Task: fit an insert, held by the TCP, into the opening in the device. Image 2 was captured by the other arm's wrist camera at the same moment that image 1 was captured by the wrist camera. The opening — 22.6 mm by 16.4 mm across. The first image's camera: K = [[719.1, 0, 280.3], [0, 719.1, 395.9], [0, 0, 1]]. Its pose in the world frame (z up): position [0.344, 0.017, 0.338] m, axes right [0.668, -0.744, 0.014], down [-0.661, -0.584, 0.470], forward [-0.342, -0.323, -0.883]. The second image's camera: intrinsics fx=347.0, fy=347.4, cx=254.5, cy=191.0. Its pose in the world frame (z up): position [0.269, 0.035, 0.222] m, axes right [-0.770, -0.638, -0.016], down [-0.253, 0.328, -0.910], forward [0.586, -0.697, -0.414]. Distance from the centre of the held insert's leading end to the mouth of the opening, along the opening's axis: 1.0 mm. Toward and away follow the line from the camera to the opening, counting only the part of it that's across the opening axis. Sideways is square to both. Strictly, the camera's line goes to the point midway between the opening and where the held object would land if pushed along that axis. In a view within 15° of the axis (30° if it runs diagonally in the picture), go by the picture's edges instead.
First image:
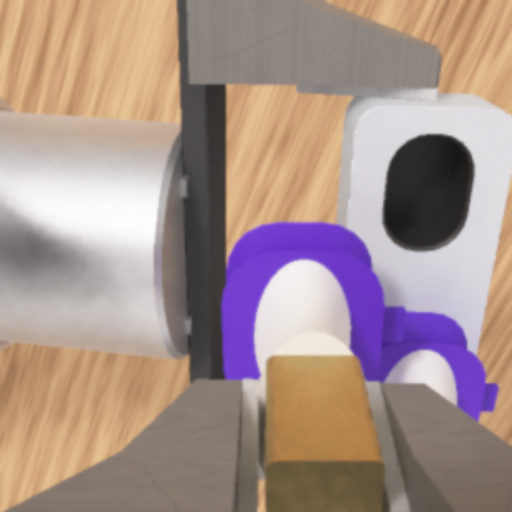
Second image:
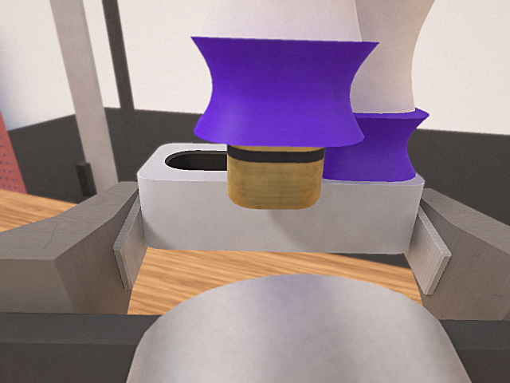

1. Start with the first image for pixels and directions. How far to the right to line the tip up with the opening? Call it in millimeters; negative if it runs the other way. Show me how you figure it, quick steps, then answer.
Tip at [296, 274], opening at [427, 195]
Gap along the axis ≈ 1.0 mm
Pushed straight in, it lands at [296, 272]
Its miss has a component of 150.7 px to the left
Scale that way ≈ 4.81 px/mm
Offset = 150.7 / 4.81 = 31.3 mm
Final answer: 31.3
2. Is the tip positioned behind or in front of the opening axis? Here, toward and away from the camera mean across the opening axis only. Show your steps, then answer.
The first image: tip at [296, 274], opening at [427, 195]
The second image: tip at [273, 195], opening at [207, 159]
Let g be the gap along the axis, d the offset away from the first image's camera, and s the offset to the right in the first image
s ≈ -31.3 mm
In the first image it looks -4.3 mm out along the axis: 0.33 g + 0.9 d + 0.28 s = -4.3
In the second image it looks -8.1 mm out along the axis: 0.95 g + 0.1 d + 0.3 s = -8.1
Solving: g = 0.9 mm, d = 4.6 mm
Final answer: behind
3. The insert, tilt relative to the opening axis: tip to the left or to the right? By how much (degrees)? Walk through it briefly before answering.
Tip at [296, 274]
50 mm back along its center line: [307, 390]
If it were straight, that would be at [309, 390]
The difference has a component of 2.0 px to the left
At about 6.36 px/mm, that's 2.0 / 6.36 = 0.3 mm
Its rear end leans asin(0.3 / 50) = 0° that way
Final answer: 0°
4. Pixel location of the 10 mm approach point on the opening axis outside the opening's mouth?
[438, 208]
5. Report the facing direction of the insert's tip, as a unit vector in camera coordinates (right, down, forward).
[-0.02, -0.51, 0.86]
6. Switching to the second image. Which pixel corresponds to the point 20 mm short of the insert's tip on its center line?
[278, 103]
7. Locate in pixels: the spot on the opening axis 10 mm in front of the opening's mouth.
[206, 125]
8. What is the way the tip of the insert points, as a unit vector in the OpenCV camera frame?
[-0.03, 0.91, 0.41]
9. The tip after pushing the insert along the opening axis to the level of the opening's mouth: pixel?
[272, 199]
